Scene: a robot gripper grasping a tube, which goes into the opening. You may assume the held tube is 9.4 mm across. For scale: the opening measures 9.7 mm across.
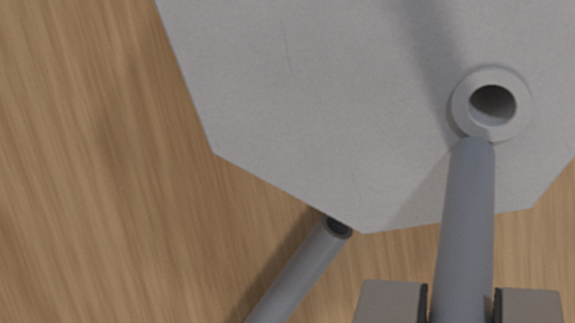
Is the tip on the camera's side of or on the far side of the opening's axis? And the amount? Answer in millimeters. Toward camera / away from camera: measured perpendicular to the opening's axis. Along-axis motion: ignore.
12 mm to the far side
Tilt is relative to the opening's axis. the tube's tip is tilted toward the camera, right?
no
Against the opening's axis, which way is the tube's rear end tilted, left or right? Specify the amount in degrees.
1° left
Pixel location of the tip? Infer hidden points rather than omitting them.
[472, 157]
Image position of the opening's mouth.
[491, 106]
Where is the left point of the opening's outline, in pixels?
[467, 105]
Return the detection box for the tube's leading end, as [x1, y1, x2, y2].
[450, 136, 495, 177]
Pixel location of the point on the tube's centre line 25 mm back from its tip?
[468, 216]
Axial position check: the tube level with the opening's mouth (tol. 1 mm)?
yes
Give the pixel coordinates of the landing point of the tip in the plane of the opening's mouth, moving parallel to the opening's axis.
[472, 155]
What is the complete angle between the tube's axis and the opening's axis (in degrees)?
7
